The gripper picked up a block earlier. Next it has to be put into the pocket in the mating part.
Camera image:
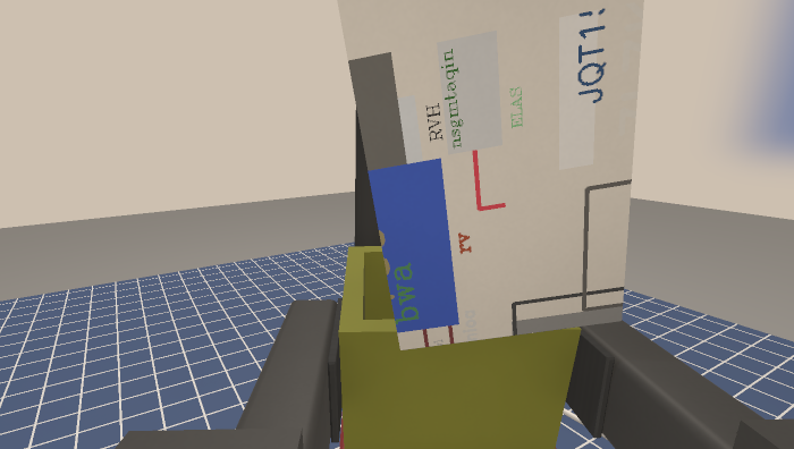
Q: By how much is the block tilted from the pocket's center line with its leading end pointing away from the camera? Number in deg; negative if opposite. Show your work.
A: If it were straight, the block would be seen about 65° from end-on
It's seen about 62° from end-on
Its tail end leans 65 - 62 = 3° towards the camera, so its leading end points away from the camera
So: 3
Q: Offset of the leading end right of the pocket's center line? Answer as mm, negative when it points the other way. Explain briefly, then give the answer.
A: Leading end at (484, 287), pocket at (440, 279)
Gap along the axis ≈ 5.0 mm
Pushed straight in, it lands at (482, 305)
Its miss has a component of 43.7 px right
Scale that way ≈ 3.92 px/mm
Offset = 43.7 / 3.92 = 11.1 mm
So: 11.1
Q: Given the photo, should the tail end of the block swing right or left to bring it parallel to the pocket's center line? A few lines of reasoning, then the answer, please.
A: Leading end at (484, 287)
50 mm back along its center line: (466, 59)
If it were straight, that would be at (509, 54)
The difference has a component of 43.0 px left
At about 5.37 px/mm, that's 43.0 / 5.37 = 8.0 mm
Its tail end leans asin(8.0 / 50) = 9° that way, so its leading end points right
So: right
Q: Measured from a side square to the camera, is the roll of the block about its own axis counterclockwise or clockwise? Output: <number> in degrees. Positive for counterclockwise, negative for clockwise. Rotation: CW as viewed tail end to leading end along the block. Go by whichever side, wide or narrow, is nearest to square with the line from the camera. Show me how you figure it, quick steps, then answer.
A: Across its leading end, its midline runs from (397, 300) to (575, 274)
Square to the camera, that would run from (398, 293) to (580, 281)
So it's rolled about 10° counterclockwise
So: 10
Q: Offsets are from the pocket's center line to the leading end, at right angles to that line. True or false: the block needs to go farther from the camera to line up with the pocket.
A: True
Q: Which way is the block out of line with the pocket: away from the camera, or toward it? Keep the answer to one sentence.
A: It is out of line toward the camera.
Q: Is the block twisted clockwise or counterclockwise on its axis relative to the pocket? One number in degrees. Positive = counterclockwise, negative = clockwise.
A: -2
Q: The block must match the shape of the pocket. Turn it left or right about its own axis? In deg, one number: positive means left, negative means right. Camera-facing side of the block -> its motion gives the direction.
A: -2
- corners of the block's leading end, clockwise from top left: (394, 265), (544, 242), (621, 321), (400, 351)
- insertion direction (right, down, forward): [0.01, 0.92, 0.40]
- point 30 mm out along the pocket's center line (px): (447, 170)
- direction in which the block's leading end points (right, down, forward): [0.18, 0.90, 0.40]
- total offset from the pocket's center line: 17.4 mm
